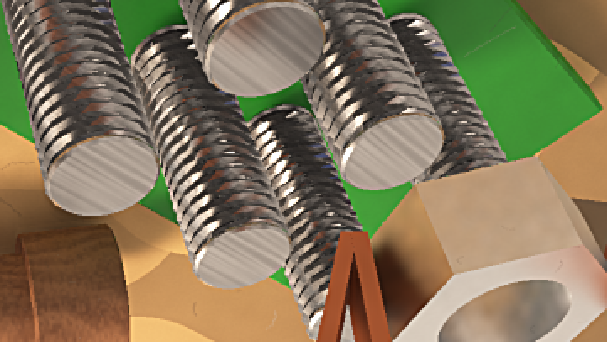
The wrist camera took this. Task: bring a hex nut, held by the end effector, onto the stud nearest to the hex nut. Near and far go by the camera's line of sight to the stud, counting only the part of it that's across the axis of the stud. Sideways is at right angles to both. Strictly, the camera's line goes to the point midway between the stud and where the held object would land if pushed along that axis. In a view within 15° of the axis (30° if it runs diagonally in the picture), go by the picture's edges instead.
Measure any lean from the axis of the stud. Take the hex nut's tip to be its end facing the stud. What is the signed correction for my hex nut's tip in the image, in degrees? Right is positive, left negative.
-2°
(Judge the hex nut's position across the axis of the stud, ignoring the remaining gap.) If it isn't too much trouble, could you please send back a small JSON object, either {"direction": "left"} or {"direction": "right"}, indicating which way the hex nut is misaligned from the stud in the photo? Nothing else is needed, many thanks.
{"direction": "right"}
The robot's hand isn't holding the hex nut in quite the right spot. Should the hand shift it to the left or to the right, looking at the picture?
It should shift it to the left.
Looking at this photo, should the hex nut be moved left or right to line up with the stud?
It should be moved left.
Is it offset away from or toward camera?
Toward
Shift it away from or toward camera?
Away
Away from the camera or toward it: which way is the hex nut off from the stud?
toward
